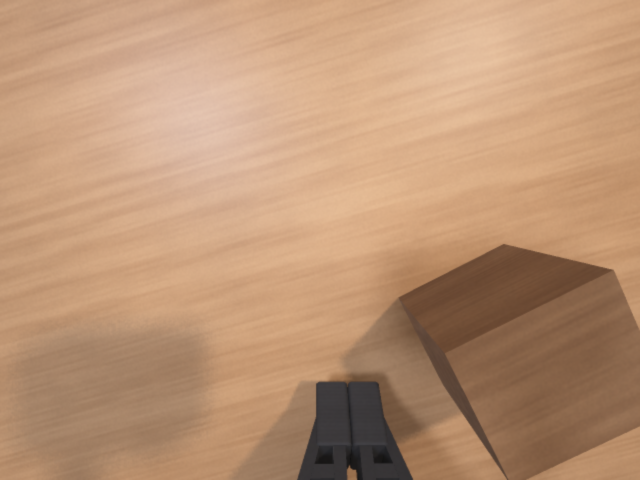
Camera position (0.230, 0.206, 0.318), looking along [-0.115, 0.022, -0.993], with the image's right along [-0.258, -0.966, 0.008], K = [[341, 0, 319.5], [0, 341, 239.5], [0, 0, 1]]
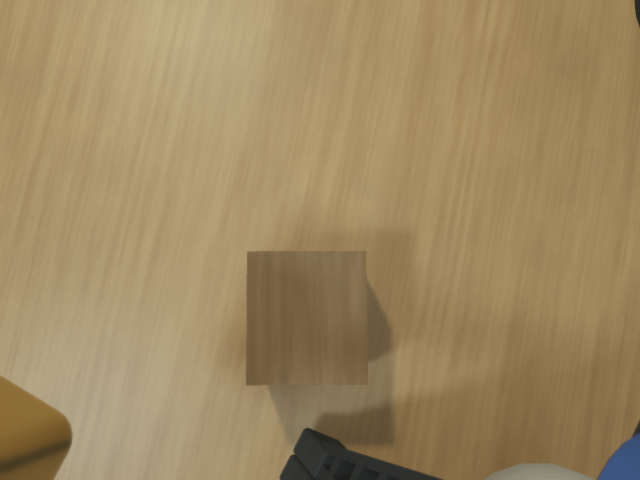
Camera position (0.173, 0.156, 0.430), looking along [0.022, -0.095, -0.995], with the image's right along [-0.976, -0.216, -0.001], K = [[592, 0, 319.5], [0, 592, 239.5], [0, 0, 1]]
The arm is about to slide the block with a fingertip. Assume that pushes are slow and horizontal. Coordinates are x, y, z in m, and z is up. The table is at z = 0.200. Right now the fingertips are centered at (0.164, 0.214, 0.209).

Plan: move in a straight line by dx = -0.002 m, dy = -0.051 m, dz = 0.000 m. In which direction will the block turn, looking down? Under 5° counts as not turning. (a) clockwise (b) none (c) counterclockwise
c

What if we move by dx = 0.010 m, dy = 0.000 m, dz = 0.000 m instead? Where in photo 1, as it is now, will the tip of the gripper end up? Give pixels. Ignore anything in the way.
(339, 369)

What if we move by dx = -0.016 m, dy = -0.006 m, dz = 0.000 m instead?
(375, 432)
